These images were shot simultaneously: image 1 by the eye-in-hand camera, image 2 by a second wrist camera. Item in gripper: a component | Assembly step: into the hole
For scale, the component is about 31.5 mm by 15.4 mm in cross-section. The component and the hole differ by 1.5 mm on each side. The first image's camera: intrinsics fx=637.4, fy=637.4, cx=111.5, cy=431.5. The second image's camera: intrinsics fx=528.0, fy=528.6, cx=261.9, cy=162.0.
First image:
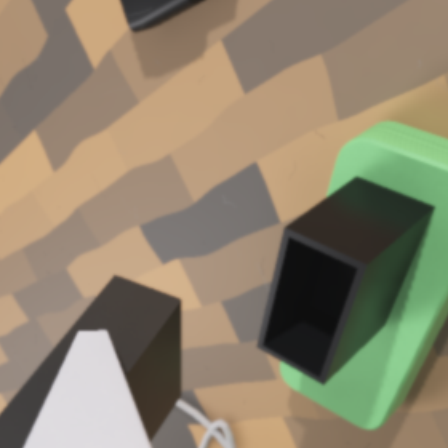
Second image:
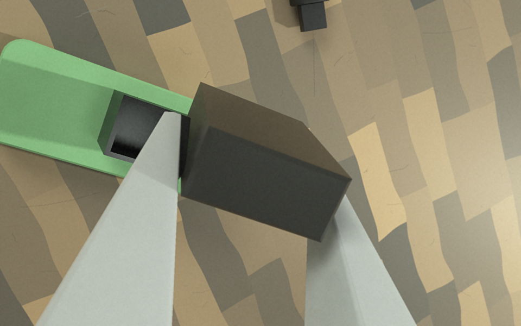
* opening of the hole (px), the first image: (305, 311)
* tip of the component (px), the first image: (152, 336)
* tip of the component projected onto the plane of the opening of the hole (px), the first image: (264, 255)
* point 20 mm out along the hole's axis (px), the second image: (177, 150)
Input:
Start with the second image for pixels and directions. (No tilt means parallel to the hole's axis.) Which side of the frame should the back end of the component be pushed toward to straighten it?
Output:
Right
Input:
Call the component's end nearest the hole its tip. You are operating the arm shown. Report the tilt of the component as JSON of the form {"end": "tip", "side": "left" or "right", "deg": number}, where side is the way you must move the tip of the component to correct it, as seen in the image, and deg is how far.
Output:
{"end": "tip", "side": "left", "deg": 12}
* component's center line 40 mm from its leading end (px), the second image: (261, 172)
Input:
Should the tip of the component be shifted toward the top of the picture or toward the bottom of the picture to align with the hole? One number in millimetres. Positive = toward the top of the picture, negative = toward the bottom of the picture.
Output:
-10
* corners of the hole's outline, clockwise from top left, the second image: (127, 101), (218, 132), (202, 178), (110, 151)
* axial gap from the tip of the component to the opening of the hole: 43 mm
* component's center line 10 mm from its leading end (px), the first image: (129, 368)
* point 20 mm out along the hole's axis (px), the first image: (259, 350)
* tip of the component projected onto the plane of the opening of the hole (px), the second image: (204, 112)
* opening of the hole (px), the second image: (166, 141)
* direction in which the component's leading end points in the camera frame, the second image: [-0.14, -0.32, 0.94]
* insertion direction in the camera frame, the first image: [0.69, -0.55, 0.47]
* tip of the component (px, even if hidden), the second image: (242, 125)
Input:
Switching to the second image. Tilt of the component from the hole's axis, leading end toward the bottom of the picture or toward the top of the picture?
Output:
up
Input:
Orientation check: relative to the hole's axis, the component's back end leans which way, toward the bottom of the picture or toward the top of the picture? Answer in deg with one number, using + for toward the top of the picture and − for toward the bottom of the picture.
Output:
-8
